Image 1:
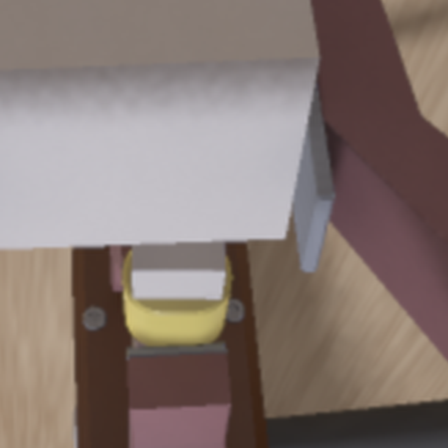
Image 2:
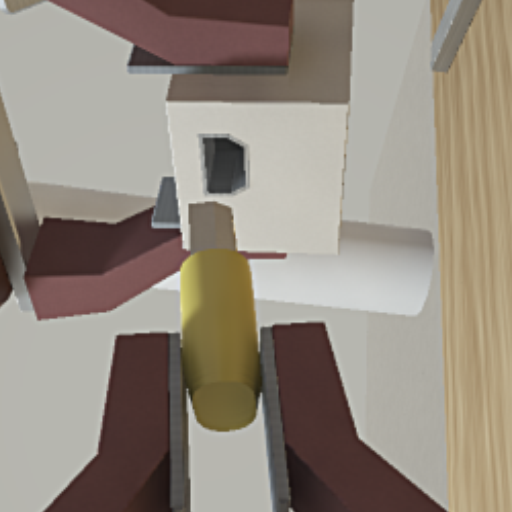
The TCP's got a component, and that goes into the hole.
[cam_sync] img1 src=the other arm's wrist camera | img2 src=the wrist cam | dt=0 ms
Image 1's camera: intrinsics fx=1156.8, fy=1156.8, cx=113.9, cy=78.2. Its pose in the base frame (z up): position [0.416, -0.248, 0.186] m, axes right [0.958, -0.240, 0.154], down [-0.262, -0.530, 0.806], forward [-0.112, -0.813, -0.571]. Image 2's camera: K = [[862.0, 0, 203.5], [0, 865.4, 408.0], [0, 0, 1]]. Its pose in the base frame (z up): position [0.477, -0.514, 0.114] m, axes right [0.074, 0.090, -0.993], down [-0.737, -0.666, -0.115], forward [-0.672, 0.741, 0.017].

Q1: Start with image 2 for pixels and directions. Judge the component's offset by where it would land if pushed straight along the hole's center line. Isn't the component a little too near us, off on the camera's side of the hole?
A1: Yes

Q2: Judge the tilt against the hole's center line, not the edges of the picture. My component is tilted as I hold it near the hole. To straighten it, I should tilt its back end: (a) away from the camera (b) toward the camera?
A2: a

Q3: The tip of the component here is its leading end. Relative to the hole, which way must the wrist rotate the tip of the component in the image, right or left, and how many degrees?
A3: Right, 9 degrees

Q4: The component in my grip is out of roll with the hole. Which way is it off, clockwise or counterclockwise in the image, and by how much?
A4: Counterclockwise, by 3°.

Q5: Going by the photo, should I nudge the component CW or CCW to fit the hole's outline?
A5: Nudge it 3° CW.
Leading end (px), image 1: [178, 245]
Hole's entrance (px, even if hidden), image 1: [158, 169]
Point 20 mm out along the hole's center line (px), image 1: [158, 250]
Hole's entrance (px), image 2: [225, 166]
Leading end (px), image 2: [213, 228]
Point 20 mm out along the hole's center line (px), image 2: [212, 241]
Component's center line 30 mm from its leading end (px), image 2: [222, 365]
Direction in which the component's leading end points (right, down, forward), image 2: [-0.04, -0.80, 0.60]
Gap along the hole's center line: 20 mm
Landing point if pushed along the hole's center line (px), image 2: [226, 154]
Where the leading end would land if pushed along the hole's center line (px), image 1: [181, 166]
